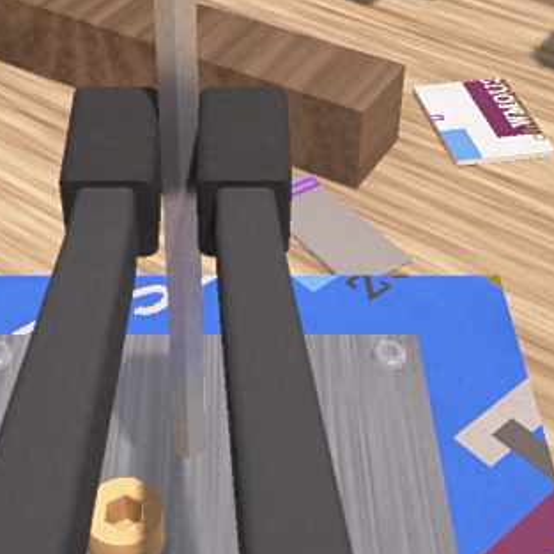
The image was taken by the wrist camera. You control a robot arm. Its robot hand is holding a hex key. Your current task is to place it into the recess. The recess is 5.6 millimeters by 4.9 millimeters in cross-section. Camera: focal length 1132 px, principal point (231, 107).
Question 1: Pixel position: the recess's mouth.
(123, 510)
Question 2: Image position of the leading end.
(189, 445)
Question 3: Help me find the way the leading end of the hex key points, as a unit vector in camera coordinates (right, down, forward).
[0.00, 0.83, 0.56]
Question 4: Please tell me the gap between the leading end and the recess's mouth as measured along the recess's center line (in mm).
10.4
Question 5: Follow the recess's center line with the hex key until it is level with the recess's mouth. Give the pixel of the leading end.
(191, 495)
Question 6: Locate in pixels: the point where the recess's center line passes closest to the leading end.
(119, 460)
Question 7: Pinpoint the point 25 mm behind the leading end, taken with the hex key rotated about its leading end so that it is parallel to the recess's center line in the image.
(185, 309)
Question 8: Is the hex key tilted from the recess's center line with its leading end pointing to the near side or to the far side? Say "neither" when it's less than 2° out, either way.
neither
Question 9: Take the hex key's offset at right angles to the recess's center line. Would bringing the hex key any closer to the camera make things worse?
No
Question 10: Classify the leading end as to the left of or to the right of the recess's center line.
Right
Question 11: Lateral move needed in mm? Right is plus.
-9.4 mm
